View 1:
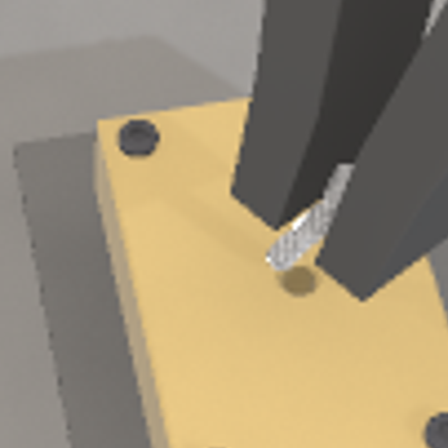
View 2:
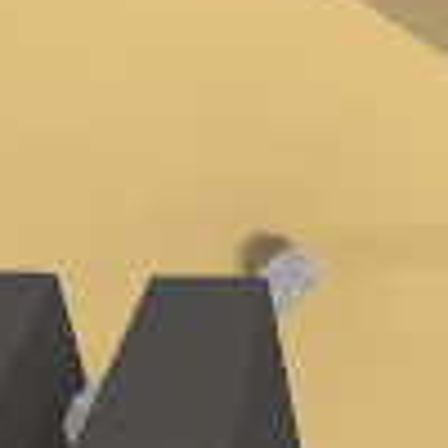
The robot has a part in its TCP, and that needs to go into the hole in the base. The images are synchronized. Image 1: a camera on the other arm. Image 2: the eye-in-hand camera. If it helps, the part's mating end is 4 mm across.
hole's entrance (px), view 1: (298,277)
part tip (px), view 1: (278,258)
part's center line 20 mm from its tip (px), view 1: (336,205)
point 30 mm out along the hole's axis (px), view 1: (321,160)
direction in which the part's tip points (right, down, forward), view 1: [-0.27, 0.32, 0.91]
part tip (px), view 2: (299,268)
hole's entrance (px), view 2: (269,268)
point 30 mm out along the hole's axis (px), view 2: (159,432)
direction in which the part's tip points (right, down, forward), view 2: [0.41, -0.51, 0.76]
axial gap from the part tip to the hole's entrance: 2.5 mm
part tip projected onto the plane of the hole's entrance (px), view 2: (306,256)
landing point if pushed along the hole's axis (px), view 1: (277,267)
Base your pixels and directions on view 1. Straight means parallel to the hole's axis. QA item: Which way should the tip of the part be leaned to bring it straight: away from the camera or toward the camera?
The tip should be leaned 5° toward the camera.
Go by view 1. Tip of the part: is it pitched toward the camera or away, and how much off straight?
Away, 5°
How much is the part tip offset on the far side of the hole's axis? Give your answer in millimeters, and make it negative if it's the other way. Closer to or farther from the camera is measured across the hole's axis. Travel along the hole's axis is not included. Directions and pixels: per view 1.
0.9
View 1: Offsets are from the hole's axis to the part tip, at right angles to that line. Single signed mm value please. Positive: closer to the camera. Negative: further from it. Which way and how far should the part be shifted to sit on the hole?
0.9
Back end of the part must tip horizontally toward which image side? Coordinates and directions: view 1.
Left
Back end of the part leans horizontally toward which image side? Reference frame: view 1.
Right
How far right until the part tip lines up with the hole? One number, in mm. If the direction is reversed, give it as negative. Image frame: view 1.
3.3
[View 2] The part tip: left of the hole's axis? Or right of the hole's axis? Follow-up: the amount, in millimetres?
right, 3.3 mm
